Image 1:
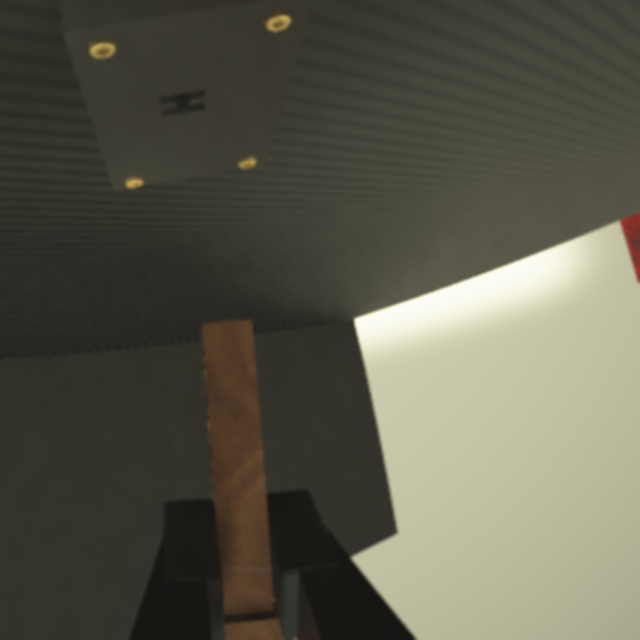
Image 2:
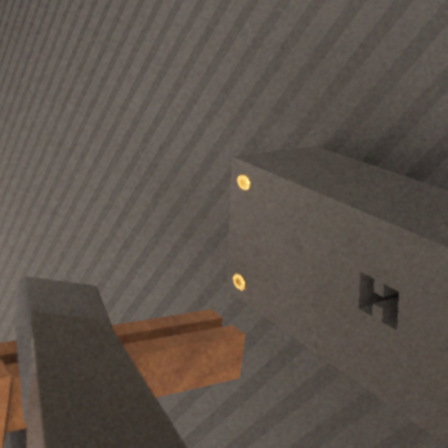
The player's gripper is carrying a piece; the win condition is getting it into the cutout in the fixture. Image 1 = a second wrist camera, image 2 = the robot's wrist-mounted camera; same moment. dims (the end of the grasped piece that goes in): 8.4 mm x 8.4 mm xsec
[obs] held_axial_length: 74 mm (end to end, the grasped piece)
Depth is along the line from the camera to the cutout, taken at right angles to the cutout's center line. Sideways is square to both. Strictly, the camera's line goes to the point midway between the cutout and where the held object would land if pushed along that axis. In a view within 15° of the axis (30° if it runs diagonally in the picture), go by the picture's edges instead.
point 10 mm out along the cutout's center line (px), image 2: [347, 309]
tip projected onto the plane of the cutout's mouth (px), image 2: [378, 300]
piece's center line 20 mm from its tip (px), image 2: [146, 357]
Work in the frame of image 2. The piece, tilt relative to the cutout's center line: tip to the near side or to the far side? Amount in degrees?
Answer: 6.6 degrees to the far side
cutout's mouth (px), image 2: [378, 300]
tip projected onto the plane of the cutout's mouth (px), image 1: [182, 103]
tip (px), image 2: [225, 342]
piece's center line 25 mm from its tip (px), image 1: [236, 464]
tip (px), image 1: [225, 324]
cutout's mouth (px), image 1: [182, 103]
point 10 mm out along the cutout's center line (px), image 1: [191, 149]
